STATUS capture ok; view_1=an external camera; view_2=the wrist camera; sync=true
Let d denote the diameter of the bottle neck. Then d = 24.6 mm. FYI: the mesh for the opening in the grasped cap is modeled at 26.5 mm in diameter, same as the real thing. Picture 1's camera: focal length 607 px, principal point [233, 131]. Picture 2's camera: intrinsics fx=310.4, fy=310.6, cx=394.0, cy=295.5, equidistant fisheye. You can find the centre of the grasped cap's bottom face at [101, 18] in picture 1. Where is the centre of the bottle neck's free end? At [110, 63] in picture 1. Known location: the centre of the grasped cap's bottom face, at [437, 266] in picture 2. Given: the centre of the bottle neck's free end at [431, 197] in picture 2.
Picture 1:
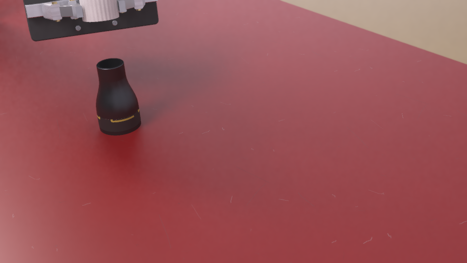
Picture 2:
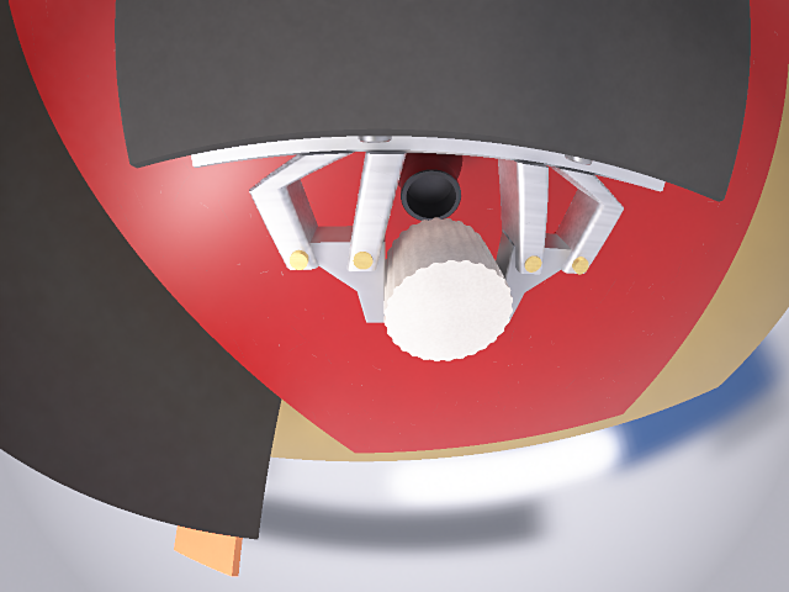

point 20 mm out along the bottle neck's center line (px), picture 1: [106, 42]
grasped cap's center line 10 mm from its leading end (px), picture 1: [99, 6]
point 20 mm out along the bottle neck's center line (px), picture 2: [435, 225]
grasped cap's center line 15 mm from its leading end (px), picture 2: [445, 297]
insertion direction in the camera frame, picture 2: [0.02, -0.73, 0.68]
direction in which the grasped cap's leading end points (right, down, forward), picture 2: [-0.02, -0.60, 0.80]
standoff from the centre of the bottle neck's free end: 42.1 mm
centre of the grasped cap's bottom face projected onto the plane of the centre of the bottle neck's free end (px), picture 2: [428, 197]
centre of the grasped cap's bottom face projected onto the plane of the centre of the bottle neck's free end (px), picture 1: [108, 63]
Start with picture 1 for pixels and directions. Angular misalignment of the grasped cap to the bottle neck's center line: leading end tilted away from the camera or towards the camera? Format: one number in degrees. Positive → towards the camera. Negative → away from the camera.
10
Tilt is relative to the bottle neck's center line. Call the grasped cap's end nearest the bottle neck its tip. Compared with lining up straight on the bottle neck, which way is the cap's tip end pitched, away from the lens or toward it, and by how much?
Toward the lens, 10°
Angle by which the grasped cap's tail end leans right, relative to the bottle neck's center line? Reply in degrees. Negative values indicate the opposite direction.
1
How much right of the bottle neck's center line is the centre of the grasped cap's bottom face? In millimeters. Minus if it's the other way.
-1.1
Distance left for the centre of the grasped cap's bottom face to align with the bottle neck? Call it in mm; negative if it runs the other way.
-1.1
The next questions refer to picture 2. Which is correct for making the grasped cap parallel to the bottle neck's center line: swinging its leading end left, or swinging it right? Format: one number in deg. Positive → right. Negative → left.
4
